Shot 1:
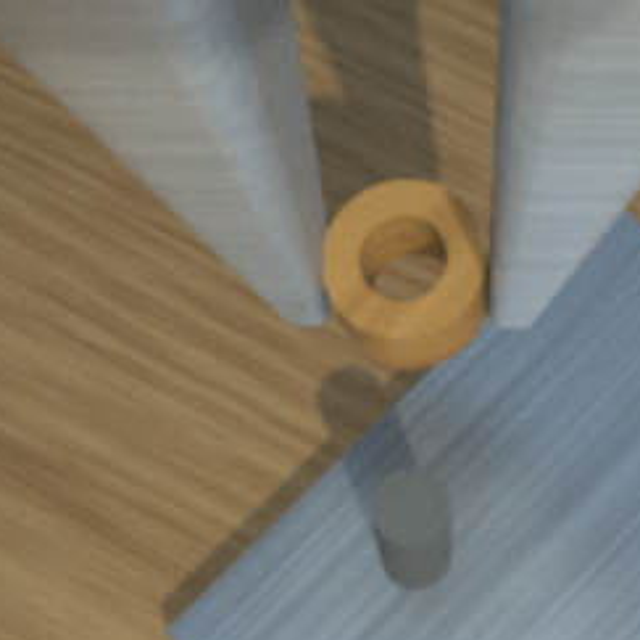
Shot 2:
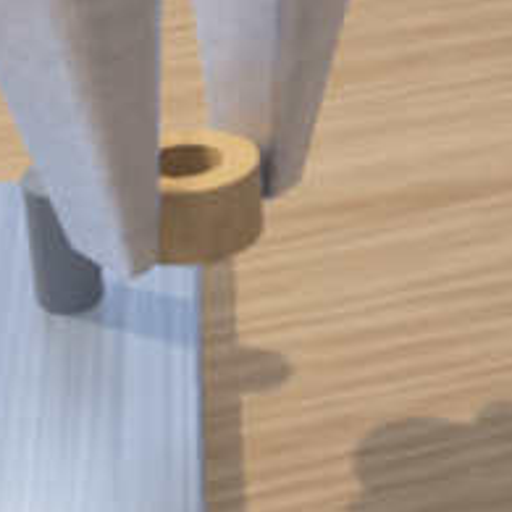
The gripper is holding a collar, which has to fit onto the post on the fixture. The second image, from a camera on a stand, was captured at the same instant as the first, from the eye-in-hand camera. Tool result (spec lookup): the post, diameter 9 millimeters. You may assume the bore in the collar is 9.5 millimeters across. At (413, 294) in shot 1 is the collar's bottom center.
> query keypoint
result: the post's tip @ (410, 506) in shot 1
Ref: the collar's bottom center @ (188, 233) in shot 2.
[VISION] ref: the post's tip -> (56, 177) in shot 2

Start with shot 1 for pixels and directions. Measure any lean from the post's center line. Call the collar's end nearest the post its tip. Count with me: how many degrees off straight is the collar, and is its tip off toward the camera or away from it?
6 degrees, away from the camera.

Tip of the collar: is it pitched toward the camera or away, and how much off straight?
Away, 6°

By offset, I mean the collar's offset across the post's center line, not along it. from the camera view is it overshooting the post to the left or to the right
to the right

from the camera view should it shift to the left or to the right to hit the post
to the left

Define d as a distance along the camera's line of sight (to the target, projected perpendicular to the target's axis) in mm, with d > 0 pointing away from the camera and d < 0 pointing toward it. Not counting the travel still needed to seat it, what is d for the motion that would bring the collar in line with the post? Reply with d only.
-24.3

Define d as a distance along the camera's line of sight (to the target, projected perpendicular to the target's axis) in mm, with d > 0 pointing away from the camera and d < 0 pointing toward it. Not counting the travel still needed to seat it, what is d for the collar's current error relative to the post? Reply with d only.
24.3

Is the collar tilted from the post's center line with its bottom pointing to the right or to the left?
Right

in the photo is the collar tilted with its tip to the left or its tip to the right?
right
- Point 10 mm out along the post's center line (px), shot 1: (406, 473)
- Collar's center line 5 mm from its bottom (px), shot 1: (407, 275)
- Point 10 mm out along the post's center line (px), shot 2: (49, 108)
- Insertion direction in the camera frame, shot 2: [0.05, 0.85, 0.52]
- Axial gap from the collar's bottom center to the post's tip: 2.7 mm
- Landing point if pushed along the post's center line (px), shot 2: (190, 252)
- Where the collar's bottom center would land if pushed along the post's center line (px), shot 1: (414, 307)

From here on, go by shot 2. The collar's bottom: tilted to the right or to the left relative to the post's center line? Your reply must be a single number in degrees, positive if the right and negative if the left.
1
